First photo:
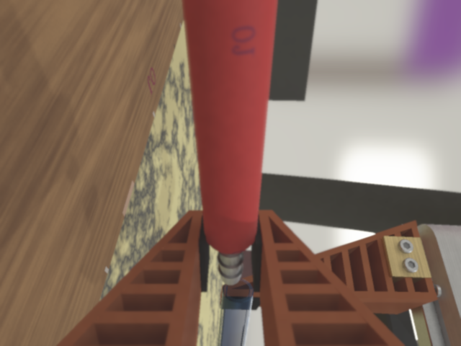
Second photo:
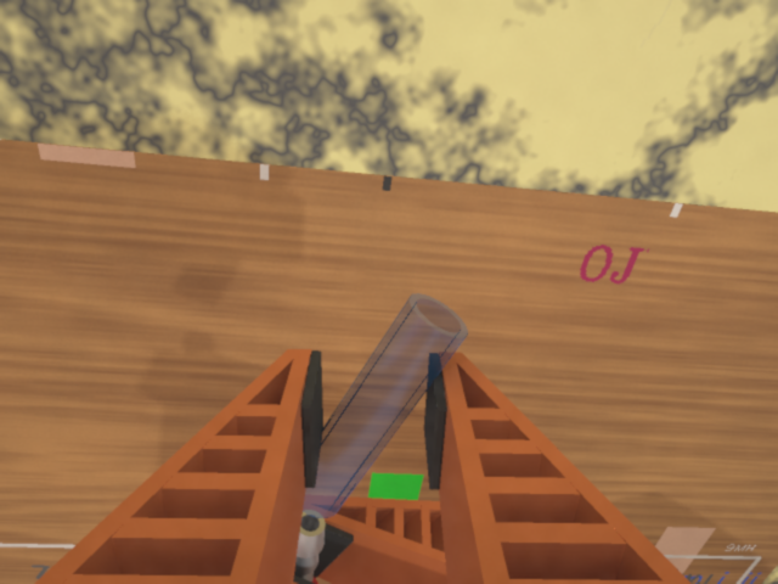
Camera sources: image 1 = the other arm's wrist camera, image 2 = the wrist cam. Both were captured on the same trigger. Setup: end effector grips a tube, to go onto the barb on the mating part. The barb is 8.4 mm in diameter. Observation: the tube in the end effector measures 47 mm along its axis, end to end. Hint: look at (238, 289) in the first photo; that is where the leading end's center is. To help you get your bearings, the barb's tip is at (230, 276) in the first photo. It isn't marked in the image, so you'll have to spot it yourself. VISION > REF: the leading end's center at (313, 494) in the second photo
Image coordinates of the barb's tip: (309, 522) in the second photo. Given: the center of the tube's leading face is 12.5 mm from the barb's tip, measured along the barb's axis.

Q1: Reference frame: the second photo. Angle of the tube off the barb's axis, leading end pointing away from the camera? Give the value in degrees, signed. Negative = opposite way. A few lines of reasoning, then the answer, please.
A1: If it were straight, the tube would be seen about 40° from end-on
It's seen about 47° from end-on
Its back end leans 47 - 40 = 7° farther from the camera, so its leading end points closer to the camera
Final answer: -7
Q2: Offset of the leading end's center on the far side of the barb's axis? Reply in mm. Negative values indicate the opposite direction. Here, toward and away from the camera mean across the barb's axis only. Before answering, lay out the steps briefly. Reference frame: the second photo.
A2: The second photo: leading end at (313, 494), barb at (309, 522)
The first photo: leading end at (238, 289), barb at (230, 276)
Let g be the gap along the axis, d the offset away from the second photo's camera, and s the offset to the right in the second photo
s ≈ -0.8 mm
In the second photo it looks 5.3 mm out along the axis: 0.6 g + 0.8 d = 5.3
In the first photo it looks 2.7 mm across the axis (right is positive): -0.99 d + 0.1 s = 2.7
Solving: g = 12.6 mm, d = -2.8 mm
Final answer: -2.8
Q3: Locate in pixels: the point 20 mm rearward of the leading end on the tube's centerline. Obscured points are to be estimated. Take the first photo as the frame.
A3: (233, 324)
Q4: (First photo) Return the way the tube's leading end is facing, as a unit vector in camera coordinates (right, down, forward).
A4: [0.07, -0.86, -0.50]
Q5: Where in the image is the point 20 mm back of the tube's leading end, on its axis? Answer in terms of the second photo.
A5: (362, 424)
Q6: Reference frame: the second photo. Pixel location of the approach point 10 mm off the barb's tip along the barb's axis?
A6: (318, 492)
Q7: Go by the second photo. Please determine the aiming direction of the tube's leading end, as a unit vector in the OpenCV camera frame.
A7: [-0.50, 0.78, 0.39]
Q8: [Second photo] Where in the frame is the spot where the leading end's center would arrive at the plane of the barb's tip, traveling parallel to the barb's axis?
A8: (303, 533)
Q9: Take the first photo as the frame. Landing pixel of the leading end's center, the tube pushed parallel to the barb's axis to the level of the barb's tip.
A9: (238, 273)
